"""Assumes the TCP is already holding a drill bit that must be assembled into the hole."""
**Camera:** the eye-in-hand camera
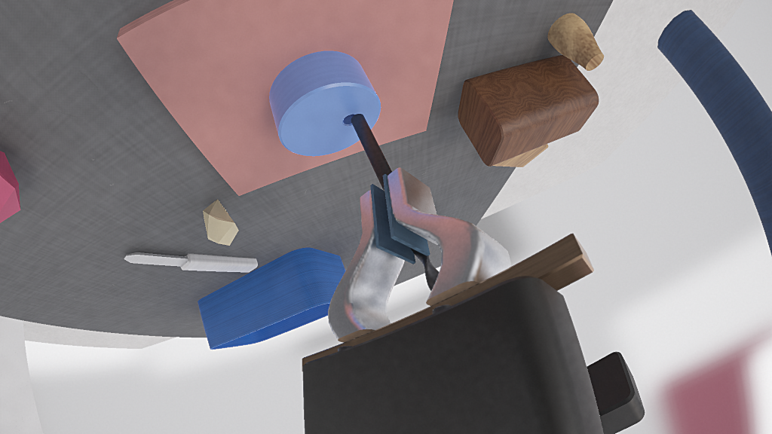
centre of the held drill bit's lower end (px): (356, 117)
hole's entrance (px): (350, 120)
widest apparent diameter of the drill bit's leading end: 11 px
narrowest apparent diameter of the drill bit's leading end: 7 px
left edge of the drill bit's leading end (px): (351, 120)
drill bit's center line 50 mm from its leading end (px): (404, 215)
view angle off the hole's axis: 52.9 degrees
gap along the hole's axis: 2 mm
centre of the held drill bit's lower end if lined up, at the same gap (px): (352, 124)
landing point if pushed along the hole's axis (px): (355, 113)

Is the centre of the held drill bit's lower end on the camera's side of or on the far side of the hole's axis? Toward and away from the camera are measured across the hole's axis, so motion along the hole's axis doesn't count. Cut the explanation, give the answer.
camera's side

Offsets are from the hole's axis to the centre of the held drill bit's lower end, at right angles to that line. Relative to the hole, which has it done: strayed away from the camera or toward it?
toward

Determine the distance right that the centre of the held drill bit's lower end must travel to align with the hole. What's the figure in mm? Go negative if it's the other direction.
-3

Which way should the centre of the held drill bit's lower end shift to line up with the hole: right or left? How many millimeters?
left, 3 mm

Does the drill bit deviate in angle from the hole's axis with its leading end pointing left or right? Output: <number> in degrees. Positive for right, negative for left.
-1.0

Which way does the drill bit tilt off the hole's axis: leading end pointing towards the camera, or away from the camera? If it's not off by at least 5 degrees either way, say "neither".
neither
